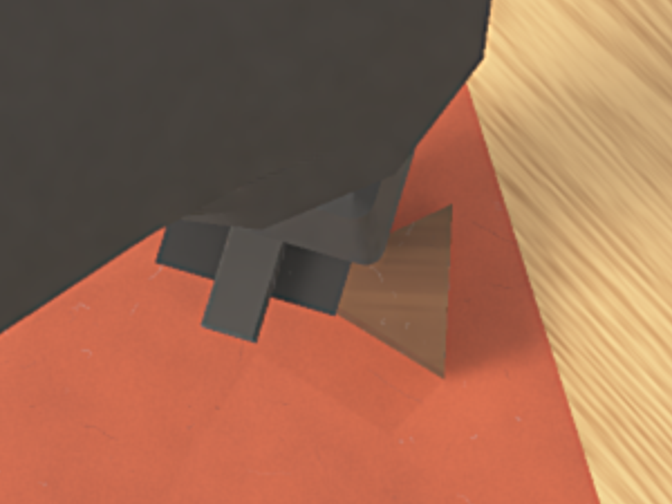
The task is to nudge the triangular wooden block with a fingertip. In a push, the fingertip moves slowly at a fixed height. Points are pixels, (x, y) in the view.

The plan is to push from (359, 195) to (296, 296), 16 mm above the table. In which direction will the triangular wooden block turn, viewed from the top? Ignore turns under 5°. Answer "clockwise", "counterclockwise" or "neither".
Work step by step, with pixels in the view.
In the view, it goes mostly down.
The center of mass is at (397, 291).
The push's line passes left of the center of mass.
Pushing down, left of the center of mass, turns it counterclockwise.
Answer: counterclockwise
